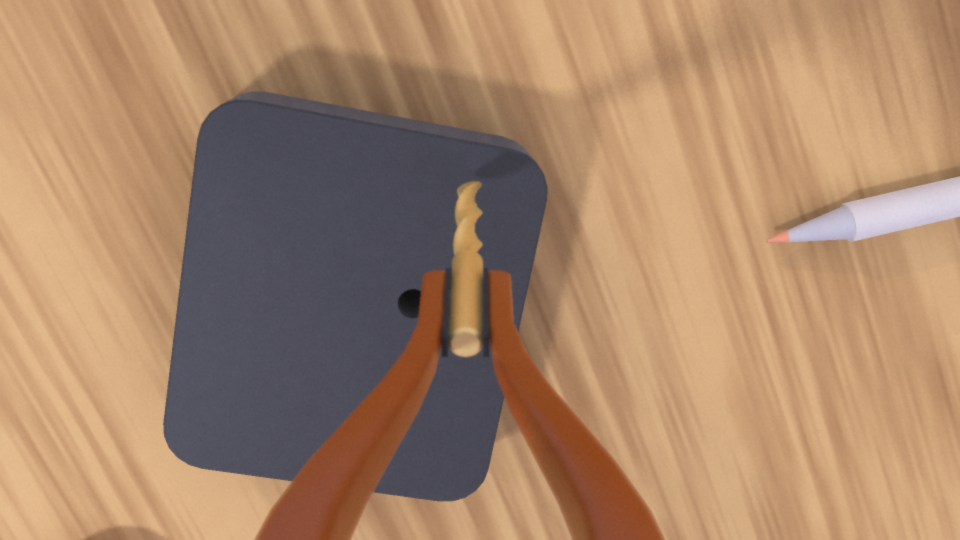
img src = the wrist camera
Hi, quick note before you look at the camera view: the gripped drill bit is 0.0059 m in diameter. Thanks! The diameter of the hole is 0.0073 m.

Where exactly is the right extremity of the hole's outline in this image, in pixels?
(428, 303)
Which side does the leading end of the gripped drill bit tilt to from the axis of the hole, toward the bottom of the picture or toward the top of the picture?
Up
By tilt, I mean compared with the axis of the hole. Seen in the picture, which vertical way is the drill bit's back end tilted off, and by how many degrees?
Down, 13°
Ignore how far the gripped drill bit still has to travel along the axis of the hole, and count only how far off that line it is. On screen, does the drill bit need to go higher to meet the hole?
No
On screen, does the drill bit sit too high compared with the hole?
Yes
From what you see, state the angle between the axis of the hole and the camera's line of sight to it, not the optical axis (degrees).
18 degrees
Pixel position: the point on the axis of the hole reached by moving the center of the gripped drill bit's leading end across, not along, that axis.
(413, 312)
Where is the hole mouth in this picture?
(413, 303)
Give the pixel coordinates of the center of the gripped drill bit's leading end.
(469, 187)
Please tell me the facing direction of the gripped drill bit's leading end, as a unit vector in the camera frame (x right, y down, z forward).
[0.00, -0.48, 0.88]
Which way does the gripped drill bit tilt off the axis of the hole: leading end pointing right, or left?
Right
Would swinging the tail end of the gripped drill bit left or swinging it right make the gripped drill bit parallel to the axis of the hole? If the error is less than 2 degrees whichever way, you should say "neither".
Right
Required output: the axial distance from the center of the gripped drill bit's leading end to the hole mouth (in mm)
7 mm
